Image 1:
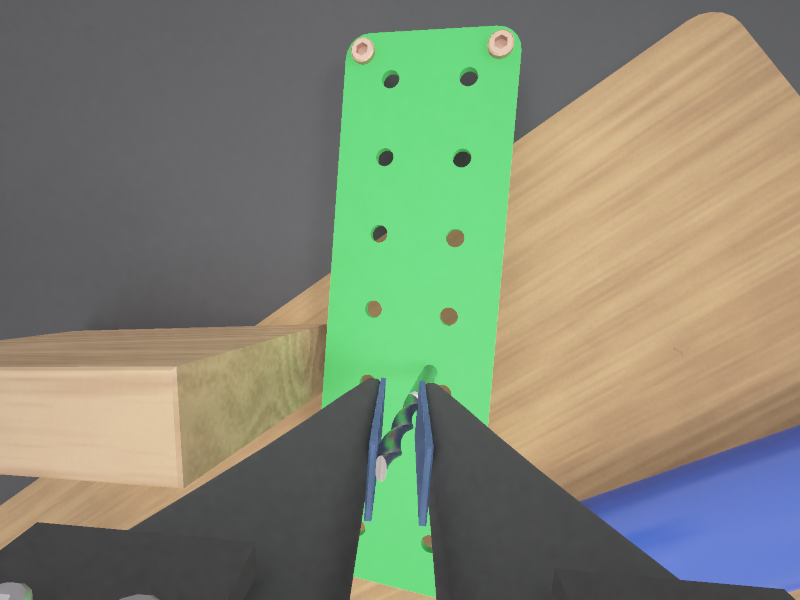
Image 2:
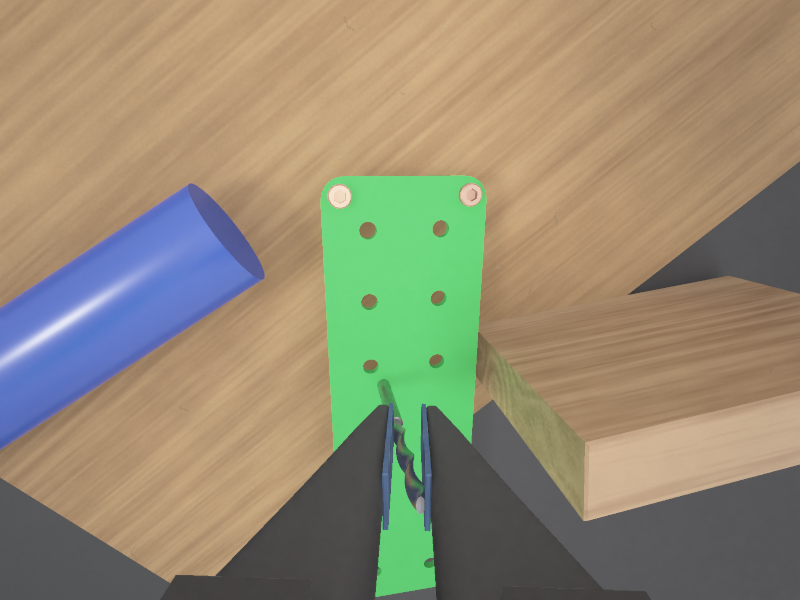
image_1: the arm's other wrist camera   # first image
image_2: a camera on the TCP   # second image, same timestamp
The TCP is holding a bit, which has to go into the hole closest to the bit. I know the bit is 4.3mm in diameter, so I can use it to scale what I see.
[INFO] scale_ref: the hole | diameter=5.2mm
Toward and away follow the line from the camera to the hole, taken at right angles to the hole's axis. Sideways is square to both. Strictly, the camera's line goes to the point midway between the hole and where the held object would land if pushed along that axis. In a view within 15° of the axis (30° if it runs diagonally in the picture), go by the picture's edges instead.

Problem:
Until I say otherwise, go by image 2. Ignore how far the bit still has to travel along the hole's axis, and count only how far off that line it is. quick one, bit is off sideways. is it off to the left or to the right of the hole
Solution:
to the right
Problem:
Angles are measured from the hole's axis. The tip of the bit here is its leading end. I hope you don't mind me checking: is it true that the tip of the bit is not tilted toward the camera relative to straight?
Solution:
Yes
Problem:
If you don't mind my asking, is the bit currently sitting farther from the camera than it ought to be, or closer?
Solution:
farther
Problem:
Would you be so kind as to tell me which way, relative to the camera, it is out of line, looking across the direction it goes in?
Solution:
Away from the camera
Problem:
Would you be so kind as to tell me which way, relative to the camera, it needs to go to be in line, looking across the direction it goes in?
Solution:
Toward the camera
